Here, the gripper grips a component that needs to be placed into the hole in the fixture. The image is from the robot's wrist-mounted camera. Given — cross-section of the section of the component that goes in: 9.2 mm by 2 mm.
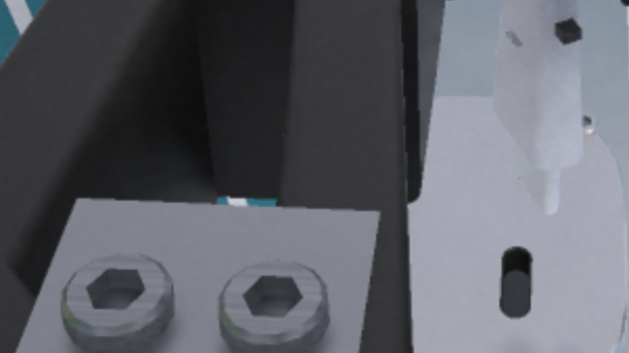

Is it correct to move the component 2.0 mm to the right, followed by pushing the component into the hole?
No. That move goes the wrong way. Tilt the component's tail end 3° nearer to the camera, pivoting on its leading end. Roll it 29° clockwise, as seen from its tail end. Move the component 2.0 mm to the left. Then guide it straight in.
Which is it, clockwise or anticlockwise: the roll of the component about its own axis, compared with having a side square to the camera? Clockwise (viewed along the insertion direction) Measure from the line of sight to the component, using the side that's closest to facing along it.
Anticlockwise
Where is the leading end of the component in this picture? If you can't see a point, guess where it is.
(535, 189)
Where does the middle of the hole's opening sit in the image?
(516, 281)
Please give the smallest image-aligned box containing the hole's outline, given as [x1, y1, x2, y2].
[501, 248, 530, 316]
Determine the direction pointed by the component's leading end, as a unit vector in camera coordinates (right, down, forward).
[0.01, 0.83, 0.56]
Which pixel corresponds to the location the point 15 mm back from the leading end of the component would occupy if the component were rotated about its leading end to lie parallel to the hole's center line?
(538, 98)
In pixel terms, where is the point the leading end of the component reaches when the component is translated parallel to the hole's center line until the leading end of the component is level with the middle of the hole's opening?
(532, 284)
